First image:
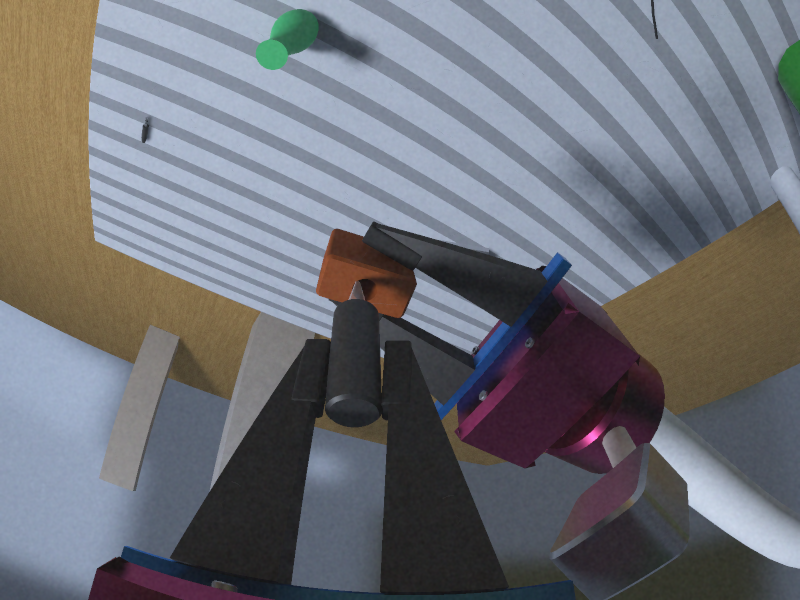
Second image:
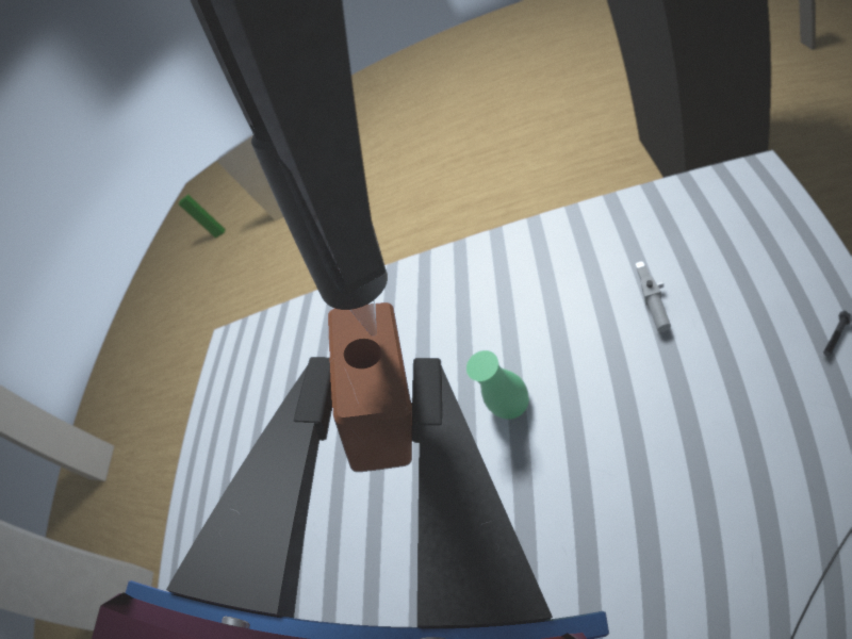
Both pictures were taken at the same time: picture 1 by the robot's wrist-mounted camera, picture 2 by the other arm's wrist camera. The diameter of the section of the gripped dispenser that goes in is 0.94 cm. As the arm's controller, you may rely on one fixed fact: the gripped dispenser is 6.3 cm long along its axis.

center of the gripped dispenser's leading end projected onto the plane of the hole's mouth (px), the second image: (374, 339)
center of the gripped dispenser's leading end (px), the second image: (373, 333)
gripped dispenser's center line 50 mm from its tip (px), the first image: (354, 380)
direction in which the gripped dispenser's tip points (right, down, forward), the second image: [0.13, 0.60, 0.79]
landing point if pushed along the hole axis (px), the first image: (357, 279)
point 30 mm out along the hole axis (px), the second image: (351, 268)
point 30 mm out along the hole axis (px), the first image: (364, 329)
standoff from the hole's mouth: 2.8 mm
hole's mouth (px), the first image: (364, 290)
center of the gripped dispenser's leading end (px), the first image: (357, 282)
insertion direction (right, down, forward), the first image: [-0.08, -0.48, 0.87]
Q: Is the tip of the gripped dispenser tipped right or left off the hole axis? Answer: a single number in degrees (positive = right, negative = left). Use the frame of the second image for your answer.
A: 10
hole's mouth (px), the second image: (362, 353)
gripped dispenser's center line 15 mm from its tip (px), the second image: (359, 297)
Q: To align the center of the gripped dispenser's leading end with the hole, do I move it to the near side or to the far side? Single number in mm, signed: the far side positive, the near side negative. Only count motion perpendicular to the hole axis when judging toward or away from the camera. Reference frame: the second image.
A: -4.1
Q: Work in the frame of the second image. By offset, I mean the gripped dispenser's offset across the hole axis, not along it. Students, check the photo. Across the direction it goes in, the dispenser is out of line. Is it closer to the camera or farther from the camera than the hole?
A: Farther
